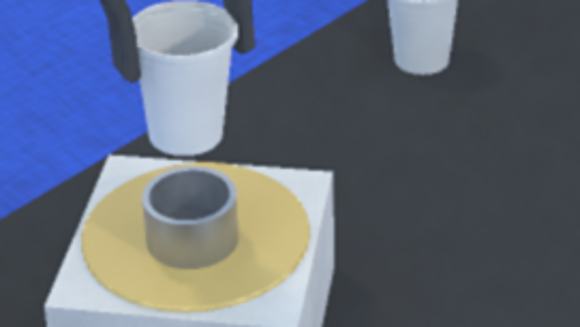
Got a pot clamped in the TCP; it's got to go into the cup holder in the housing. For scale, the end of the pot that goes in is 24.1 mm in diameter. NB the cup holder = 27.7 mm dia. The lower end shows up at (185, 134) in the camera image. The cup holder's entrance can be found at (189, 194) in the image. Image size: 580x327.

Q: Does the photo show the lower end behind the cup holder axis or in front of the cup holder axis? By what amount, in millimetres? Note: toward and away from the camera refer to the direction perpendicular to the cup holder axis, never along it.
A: 0 mm

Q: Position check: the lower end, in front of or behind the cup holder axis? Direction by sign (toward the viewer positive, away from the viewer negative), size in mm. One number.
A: 0

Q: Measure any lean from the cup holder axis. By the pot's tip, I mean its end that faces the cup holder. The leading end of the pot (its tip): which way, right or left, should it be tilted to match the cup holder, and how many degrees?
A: Right, 2.0°

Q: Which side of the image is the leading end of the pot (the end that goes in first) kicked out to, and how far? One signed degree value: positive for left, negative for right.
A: 2.0°

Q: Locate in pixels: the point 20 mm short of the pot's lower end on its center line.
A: (184, 83)

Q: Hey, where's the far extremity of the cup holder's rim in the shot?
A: (187, 170)

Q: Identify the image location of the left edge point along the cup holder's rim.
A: (148, 198)

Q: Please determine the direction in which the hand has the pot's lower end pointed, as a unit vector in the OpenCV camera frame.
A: [0.00, 0.89, 0.45]

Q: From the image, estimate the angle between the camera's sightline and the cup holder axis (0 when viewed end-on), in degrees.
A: 52.7°

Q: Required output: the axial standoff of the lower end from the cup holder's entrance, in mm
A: 25 mm

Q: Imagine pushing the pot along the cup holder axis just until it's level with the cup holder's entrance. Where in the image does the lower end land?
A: (190, 195)

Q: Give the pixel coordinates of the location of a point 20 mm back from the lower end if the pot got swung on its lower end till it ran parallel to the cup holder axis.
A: (182, 84)
